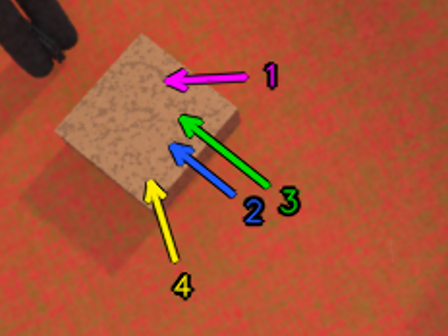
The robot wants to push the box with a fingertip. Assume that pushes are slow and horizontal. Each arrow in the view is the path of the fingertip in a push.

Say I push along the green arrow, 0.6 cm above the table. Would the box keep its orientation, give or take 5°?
No.

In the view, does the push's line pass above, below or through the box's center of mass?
Above it

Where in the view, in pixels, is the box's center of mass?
(150, 126)

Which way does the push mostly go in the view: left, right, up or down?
left
